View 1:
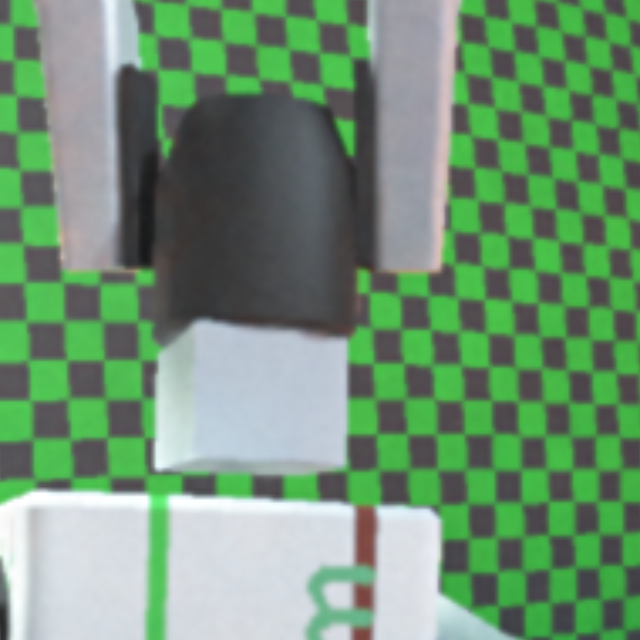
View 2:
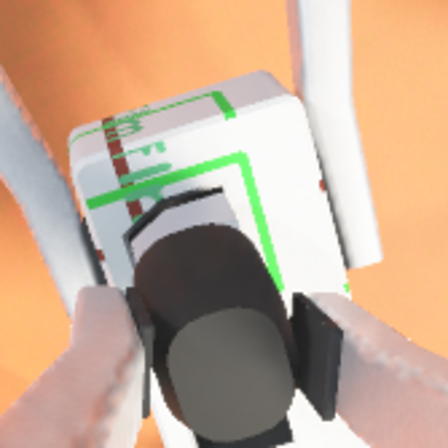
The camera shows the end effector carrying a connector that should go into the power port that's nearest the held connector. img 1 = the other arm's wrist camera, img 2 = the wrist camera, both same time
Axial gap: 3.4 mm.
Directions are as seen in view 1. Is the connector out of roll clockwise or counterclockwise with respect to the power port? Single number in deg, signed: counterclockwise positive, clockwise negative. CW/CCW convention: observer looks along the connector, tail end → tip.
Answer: 0
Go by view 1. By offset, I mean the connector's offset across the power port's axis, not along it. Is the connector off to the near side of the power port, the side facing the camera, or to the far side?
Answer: near
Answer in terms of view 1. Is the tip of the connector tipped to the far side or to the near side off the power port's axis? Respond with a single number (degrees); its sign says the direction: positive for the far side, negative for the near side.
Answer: 0
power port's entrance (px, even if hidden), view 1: (245, 506)
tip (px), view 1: (248, 468)
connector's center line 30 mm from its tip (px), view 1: (253, 141)
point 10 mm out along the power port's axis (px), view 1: (248, 394)
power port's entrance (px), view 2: (191, 264)
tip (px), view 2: (193, 268)
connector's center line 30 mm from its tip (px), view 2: (229, 368)
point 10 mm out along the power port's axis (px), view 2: (201, 291)
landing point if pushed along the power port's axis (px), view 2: (190, 259)
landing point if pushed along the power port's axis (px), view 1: (247, 506)
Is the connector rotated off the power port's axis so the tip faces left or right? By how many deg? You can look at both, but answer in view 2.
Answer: 0°
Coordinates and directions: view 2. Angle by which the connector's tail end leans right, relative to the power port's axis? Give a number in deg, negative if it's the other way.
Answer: 0
